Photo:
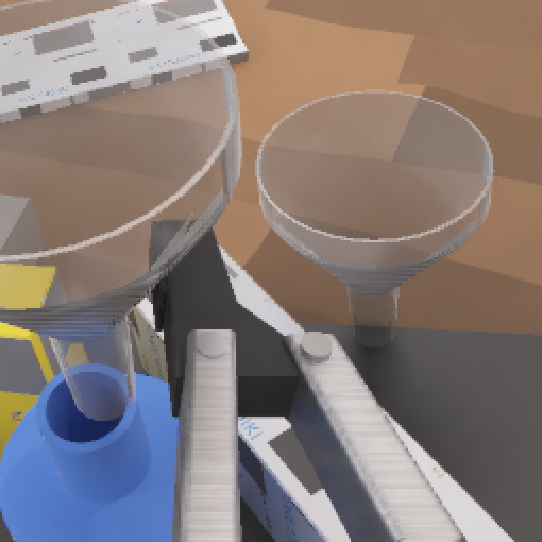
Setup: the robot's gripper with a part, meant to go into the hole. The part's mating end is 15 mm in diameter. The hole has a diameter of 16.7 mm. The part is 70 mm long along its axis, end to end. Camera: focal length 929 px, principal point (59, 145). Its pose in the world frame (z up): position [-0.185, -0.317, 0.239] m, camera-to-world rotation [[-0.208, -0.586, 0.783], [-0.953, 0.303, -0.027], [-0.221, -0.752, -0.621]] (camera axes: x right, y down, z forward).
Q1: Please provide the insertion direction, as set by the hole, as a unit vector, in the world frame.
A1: [0.00, 0.00, -1.00]
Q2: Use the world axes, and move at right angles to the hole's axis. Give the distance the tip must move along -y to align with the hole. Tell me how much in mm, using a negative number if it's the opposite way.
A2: -5
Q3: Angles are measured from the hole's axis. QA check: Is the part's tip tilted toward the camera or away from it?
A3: The tip is tilted 2° away from the camera.
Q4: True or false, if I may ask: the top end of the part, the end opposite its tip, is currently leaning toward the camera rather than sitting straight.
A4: True
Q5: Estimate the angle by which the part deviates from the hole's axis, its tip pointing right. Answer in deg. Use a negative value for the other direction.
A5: -2
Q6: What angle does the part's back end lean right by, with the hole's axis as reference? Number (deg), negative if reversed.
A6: 2
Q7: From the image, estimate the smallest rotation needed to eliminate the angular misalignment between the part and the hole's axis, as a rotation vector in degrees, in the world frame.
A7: [-2, 2, 0]
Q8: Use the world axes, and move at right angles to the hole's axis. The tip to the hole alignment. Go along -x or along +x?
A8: +x
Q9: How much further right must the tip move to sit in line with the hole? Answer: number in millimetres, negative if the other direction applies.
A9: -4
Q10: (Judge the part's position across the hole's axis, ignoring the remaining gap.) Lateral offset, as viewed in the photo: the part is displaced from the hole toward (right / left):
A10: Right
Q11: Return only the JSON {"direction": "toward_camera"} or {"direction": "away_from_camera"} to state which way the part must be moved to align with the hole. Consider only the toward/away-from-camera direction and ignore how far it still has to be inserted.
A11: {"direction": "away_from_camera"}
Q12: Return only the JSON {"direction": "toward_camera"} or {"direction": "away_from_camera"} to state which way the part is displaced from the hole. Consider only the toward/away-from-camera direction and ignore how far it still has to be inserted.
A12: {"direction": "toward_camera"}
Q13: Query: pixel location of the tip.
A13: (105, 393)
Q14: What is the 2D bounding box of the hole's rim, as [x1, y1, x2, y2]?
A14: [45, 371, 125, 442]
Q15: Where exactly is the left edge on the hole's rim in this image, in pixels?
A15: (46, 419)
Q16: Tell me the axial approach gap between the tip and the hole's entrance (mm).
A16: 10 mm
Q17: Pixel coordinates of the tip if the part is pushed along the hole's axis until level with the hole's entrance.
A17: (114, 421)
